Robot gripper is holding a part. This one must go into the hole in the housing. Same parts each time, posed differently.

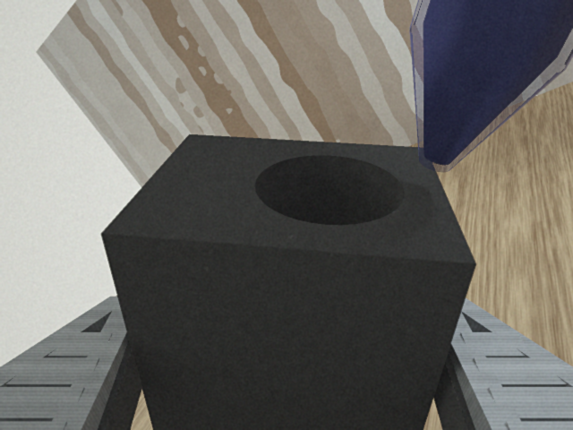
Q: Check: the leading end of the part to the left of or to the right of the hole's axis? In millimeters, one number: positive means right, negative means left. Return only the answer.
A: 12.2

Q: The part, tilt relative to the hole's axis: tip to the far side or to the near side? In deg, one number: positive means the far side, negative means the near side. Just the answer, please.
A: 3
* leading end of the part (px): (434, 163)
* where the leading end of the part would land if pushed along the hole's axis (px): (429, 189)
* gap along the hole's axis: 3.4 mm

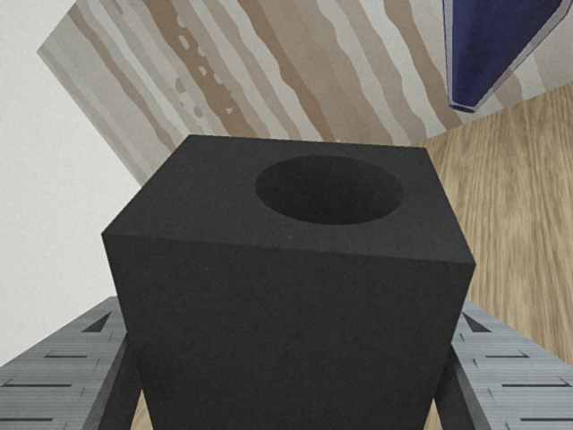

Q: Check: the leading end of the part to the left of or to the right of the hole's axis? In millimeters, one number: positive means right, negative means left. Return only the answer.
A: 15.4

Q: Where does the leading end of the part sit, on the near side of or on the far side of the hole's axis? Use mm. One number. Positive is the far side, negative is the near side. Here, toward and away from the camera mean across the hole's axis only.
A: 17.6

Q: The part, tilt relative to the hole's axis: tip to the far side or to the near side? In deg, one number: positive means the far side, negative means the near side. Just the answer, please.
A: -4
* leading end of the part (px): (461, 108)
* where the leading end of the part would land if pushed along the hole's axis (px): (452, 148)
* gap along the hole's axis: 6.0 mm

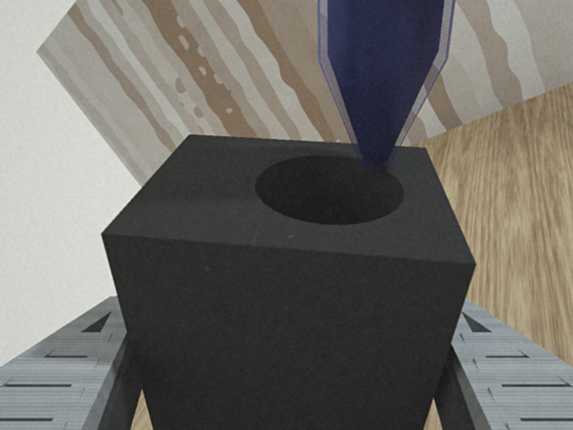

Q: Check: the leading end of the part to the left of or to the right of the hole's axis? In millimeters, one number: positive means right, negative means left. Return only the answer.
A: 5.7

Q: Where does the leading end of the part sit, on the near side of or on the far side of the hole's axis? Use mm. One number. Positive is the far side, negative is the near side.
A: 6.4

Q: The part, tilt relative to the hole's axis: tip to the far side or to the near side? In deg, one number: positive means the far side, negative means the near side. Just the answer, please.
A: -3
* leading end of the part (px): (375, 165)
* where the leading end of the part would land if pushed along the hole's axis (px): (374, 167)
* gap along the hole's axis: 0.3 mm

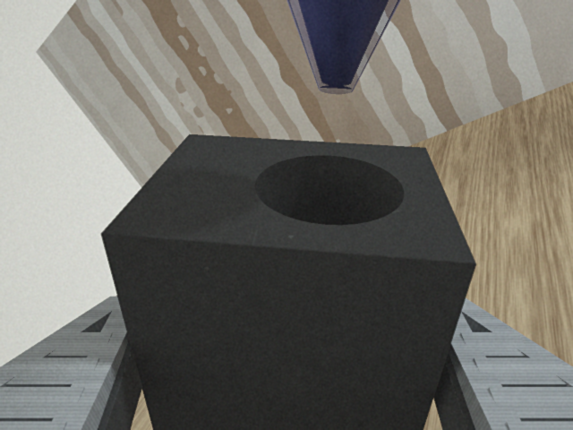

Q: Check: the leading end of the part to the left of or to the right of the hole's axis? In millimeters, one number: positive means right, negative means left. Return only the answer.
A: 0.0

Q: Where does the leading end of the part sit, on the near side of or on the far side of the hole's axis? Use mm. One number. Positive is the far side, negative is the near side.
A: 0.0

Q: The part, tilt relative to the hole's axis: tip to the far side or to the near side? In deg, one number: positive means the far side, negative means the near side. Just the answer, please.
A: 0
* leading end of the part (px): (335, 89)
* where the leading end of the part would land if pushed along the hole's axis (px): (328, 184)
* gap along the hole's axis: 11.8 mm

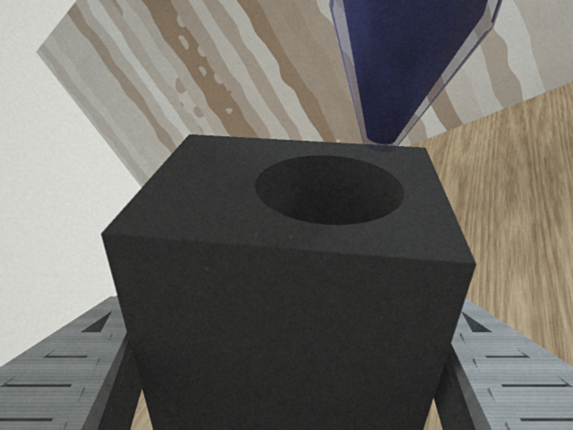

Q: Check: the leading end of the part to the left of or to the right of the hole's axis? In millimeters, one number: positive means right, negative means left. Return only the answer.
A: 5.5

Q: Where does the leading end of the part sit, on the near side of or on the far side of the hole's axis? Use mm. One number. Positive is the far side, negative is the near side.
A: -0.7

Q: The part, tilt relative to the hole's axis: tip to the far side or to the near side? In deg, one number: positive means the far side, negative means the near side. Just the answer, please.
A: 4
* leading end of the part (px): (379, 144)
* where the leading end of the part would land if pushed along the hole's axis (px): (372, 191)
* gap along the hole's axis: 6.1 mm

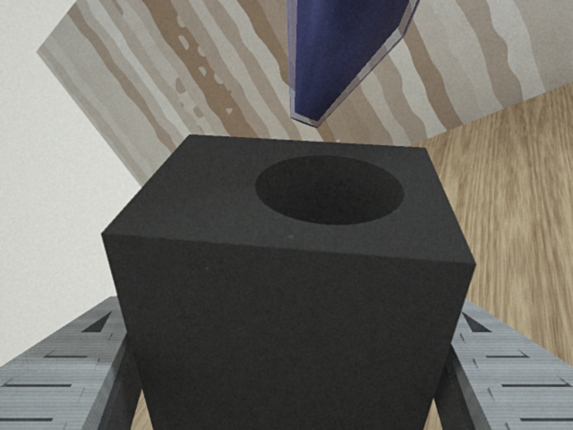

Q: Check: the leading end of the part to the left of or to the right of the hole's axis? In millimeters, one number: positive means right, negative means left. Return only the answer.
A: -3.6

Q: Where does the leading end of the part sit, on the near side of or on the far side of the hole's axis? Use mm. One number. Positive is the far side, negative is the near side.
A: 5.3

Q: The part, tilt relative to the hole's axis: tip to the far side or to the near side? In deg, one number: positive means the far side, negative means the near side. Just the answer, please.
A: -16
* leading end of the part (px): (303, 122)
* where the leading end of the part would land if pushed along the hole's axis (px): (302, 165)
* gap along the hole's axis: 6.1 mm

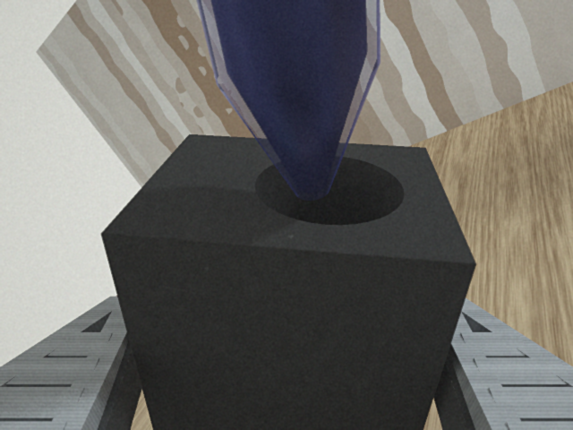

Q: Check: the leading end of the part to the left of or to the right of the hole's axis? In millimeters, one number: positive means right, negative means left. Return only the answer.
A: -1.9

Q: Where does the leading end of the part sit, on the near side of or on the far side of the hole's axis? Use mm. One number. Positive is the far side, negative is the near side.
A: -5.4

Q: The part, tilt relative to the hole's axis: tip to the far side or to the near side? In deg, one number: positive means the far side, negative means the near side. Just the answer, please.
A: 5
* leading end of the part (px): (312, 190)
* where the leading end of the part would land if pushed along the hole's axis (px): (311, 205)
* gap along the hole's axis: 1.9 mm

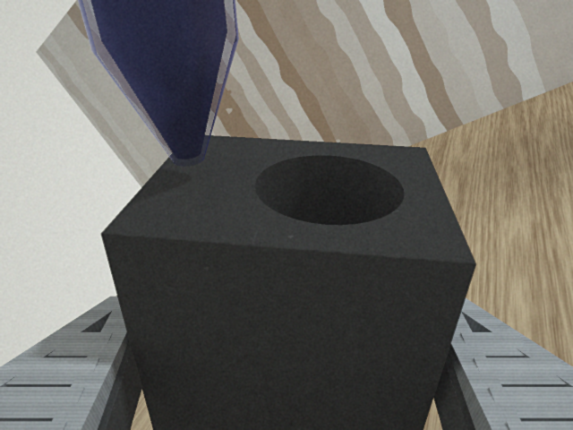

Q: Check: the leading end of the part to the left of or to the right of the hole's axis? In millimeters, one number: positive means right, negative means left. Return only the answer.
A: -17.3

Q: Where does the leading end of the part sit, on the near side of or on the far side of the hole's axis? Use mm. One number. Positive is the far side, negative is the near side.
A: 2.6

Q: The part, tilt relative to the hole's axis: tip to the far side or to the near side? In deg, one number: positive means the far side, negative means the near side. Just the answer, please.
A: 1
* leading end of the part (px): (188, 159)
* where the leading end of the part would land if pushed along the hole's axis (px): (191, 178)
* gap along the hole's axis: 2.6 mm
